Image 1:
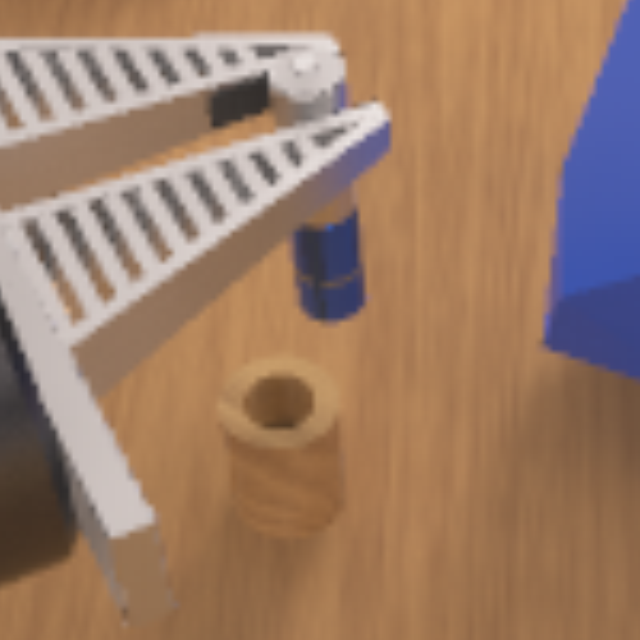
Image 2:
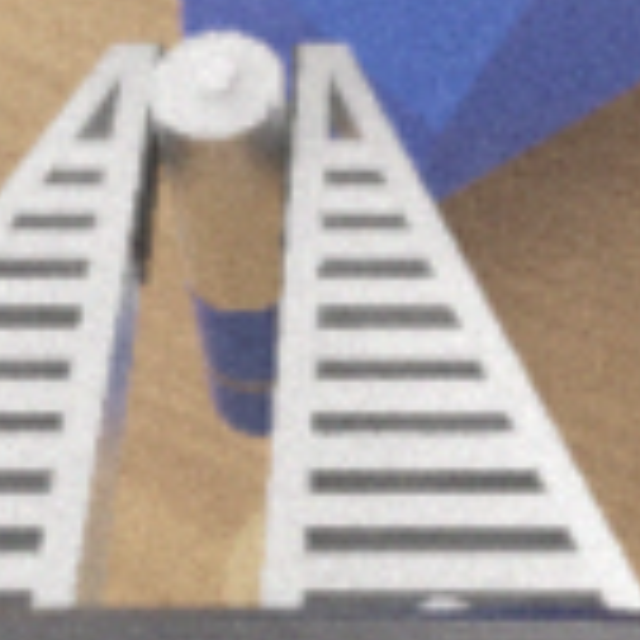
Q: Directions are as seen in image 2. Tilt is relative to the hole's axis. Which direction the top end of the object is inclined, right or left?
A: It is inclined to the left.
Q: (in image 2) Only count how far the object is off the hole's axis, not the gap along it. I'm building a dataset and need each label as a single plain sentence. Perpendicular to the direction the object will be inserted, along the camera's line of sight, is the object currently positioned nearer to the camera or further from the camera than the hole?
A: It is positioned further from the camera.
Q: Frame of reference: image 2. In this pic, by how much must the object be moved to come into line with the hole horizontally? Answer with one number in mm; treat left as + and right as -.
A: -3.6 mm
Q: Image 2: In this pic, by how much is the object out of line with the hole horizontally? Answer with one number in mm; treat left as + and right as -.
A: +3.6 mm
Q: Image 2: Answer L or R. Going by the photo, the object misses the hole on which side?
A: L
